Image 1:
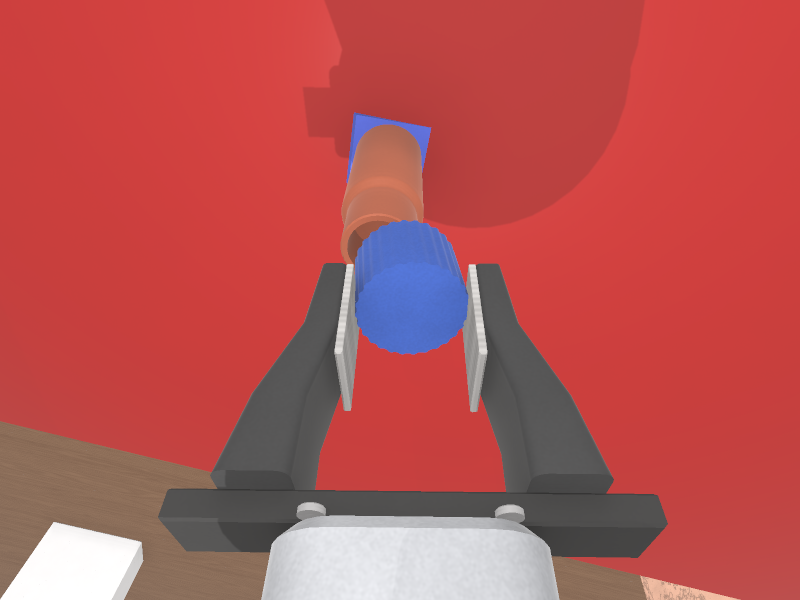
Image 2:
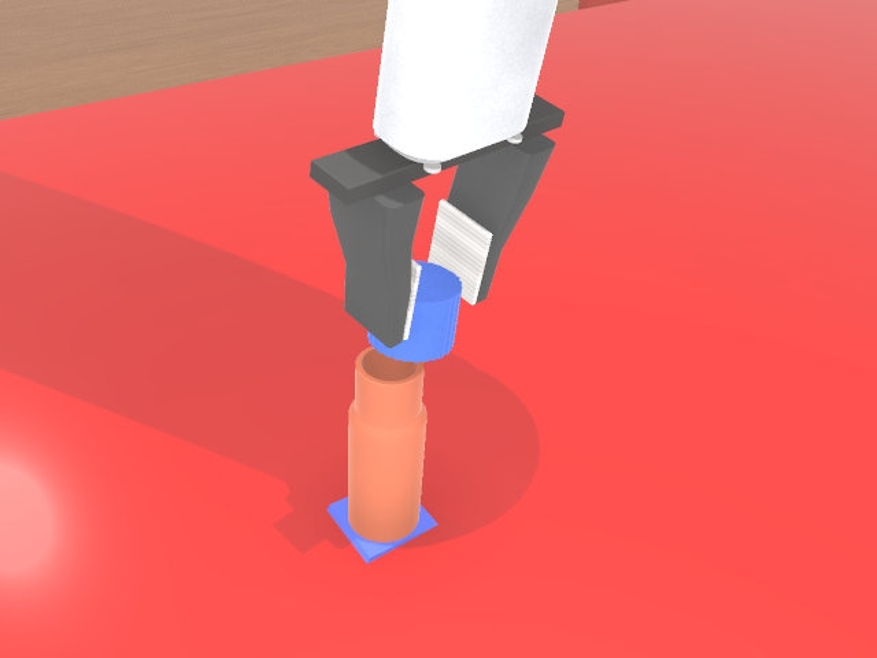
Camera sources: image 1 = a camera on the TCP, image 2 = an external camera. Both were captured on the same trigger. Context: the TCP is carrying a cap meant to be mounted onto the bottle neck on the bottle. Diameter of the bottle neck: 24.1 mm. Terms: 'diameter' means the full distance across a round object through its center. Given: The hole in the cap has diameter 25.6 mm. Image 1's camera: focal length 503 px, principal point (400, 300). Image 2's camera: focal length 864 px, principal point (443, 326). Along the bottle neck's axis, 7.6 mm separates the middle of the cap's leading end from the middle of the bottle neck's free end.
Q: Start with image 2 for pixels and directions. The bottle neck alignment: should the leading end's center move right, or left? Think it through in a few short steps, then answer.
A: Leading end at (410, 338), bottle neck at (390, 363)
Gap along the axis ≈ 7.6 mm
Pushed straight on, it lands at (409, 355)
Its miss has a component of 19.2 px right
Scale that way ≈ 2.85 px/mm
Offset = 19.2 / 2.85 = 6.7 mm
=> Left
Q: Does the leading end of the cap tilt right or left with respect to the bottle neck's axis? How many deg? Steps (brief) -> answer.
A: Leading end at (410, 338)
10 mm back along its center line: (413, 313)
If it were straight, that would be at (412, 314)
The difference has a component of 1.5 px right
At about 2.92 px/mm, that's 1.5 / 2.92 = 0.5 mm
Its tail end leans asin(0.5 / 10) = 3° that way, so its leading end points left
=> 3 degrees left
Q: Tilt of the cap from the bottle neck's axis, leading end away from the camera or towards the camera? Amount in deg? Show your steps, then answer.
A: If it were straight, the cap would be seen about 54° from end-on
It's seen about 58° from end-on
Its tail end leans 58 - 54 = 4° away from the camera, so its leading end points towards the camera
=> 4 degrees towards
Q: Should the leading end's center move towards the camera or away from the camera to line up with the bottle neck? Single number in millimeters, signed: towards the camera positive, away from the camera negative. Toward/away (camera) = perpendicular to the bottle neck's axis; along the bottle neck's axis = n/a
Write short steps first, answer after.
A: Image 2: leading end at (410, 338), bottle neck at (390, 363)
Image 1: leading end at (405, 265), bottle neck at (378, 249)
Let g be the gap along the axis, d the offset away from image 2's camera, and s the offset to the right in image 2
s ≈ 6.7 mm
In image 2 it looks 8.9 mm out along the axis: 0.79 g + 0.62 d - 0.01 s = 8.9
In image 1 it looks 4.0 mm out along the axis: 0.52 g - 0.68 d + 0.52 s = 4.0
Solving: g = 7.5 mm, d = 5.0 mm
=> 5.0
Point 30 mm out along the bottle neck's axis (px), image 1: (372, 308)
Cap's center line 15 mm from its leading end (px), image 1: (409, 294)
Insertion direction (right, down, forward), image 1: [0.02, -0.60, 0.80]
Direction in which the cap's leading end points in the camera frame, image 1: [-0.08, -0.58, 0.81]
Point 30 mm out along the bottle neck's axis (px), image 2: (393, 291)
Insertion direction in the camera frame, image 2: [-0.07, 0.81, 0.58]
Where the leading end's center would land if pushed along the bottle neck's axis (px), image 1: (405, 252)
